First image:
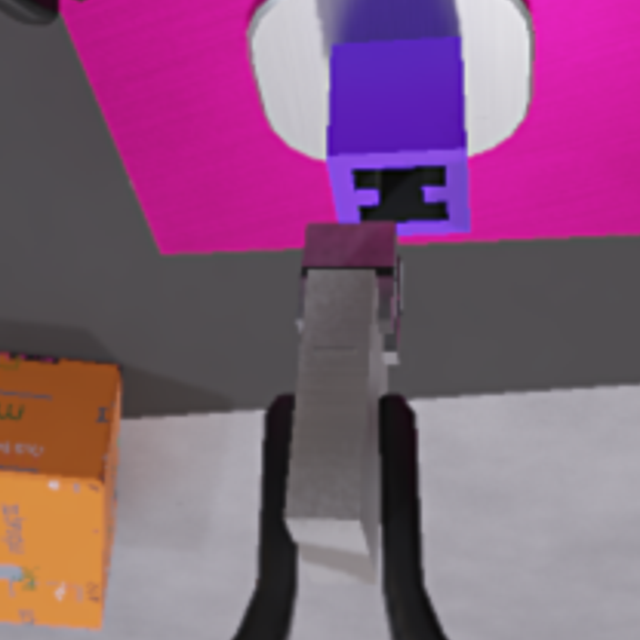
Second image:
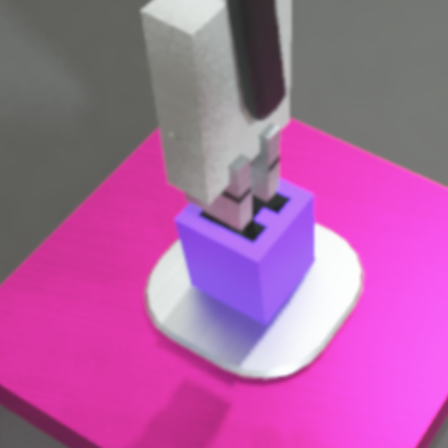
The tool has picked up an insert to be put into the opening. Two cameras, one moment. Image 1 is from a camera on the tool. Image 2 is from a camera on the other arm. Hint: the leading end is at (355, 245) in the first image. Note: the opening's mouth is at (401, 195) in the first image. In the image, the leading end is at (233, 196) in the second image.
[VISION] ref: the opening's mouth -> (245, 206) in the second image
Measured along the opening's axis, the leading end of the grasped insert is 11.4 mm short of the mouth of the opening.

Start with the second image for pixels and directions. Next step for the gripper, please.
Swing the insert's back end 3.5 degrees to the left, pivoting on its leading end. Move the insert 1 mm to the right and 8 mm further from the camera. Then slide it straight in.
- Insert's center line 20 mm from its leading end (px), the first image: (342, 428)
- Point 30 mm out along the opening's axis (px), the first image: (401, 443)
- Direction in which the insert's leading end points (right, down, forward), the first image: [0.07, -0.85, 0.52]
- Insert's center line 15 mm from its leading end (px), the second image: (227, 108)
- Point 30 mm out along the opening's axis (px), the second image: (222, 37)
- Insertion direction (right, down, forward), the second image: [0.01, 0.50, 0.86]
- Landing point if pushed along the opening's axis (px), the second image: (241, 249)
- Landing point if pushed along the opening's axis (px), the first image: (357, 157)
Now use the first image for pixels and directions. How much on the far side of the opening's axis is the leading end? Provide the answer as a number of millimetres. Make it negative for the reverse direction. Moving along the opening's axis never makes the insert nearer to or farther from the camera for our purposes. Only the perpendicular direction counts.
-6
